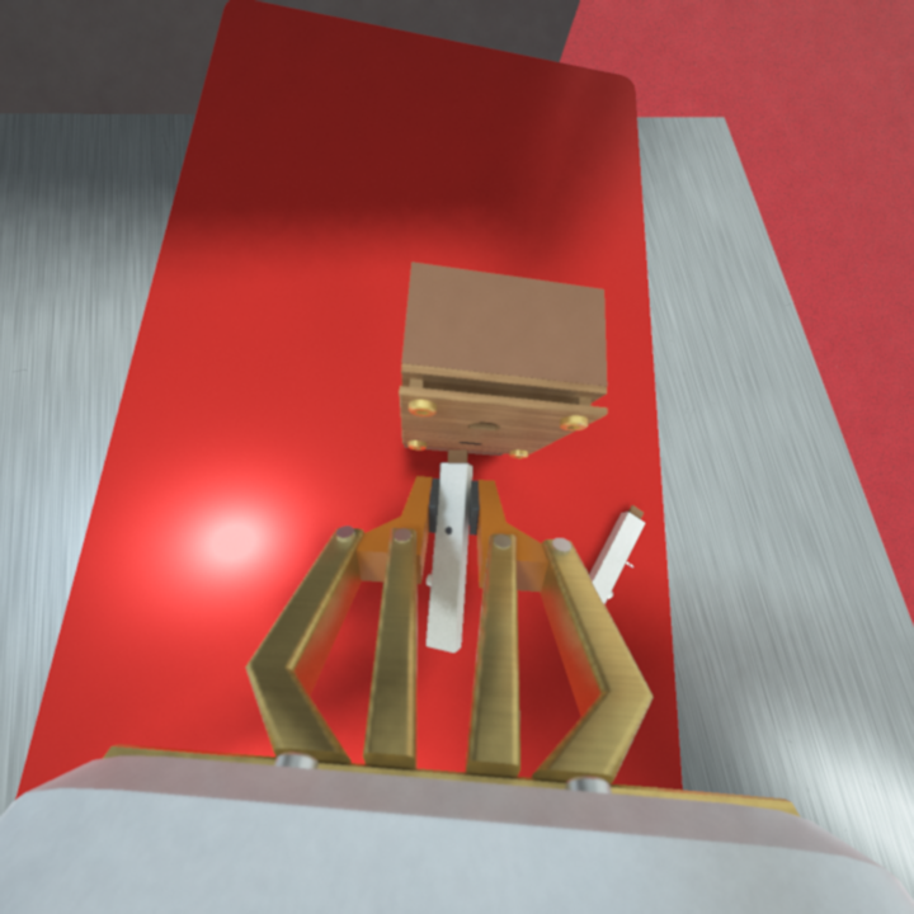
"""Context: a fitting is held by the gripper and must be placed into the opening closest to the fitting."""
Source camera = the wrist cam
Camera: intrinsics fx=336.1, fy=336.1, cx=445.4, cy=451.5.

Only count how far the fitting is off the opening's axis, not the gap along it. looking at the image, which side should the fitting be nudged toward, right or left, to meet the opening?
right
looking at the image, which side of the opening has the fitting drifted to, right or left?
left
